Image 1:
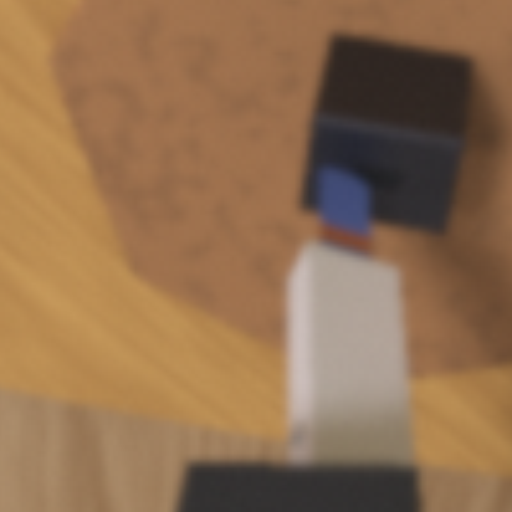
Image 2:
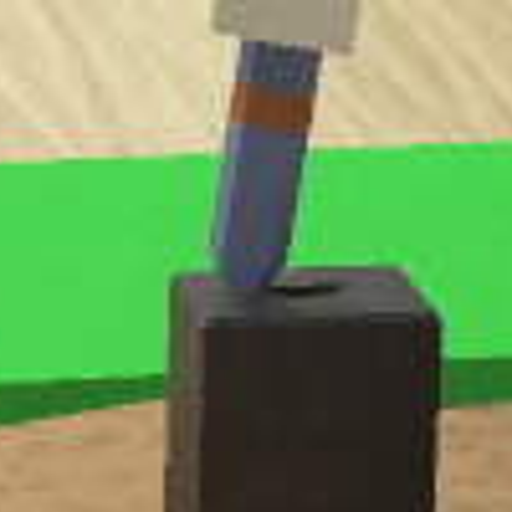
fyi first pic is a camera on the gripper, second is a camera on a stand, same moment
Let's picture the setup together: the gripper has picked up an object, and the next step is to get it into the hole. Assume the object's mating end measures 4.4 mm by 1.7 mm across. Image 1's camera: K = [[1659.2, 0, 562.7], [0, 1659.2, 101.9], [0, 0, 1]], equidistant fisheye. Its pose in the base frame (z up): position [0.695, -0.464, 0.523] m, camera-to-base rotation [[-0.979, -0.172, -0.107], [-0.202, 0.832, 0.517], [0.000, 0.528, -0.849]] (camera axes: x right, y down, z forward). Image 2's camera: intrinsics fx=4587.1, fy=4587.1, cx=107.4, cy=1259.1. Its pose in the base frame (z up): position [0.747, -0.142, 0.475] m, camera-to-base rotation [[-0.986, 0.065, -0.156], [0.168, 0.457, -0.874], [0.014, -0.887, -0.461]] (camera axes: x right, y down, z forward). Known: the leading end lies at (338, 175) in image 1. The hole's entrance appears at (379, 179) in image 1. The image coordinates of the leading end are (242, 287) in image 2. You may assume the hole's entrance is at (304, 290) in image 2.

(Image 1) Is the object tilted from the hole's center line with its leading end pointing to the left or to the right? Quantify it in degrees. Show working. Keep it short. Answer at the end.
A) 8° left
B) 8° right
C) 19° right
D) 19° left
Leading end at (338, 175)
30 mm back along its center line: (350, 419)
If it were straight, that would be at (293, 413)
The difference has a component of 57.2 px to the right
At about 14.06 px/mm, that's 57.2 / 14.06 = 4.1 mm
Its tail end leans asin(4.1 / 30) = 8° that way, so its leading end points to the left
So: A
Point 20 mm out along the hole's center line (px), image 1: (356, 328)
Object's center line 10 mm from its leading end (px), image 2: (271, 104)
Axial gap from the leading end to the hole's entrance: 0.3 mm
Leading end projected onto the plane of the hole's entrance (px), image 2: (241, 293)
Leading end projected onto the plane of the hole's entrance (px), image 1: (339, 173)
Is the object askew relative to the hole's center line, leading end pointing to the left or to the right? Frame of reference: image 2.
Left
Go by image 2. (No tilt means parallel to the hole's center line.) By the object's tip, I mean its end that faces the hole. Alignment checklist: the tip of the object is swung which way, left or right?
left
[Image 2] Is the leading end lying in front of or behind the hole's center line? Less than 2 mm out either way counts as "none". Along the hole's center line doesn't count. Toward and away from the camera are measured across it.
none
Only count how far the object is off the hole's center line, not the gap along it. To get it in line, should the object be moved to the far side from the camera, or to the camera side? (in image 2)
To the far side from the camera, 0.9 mm.
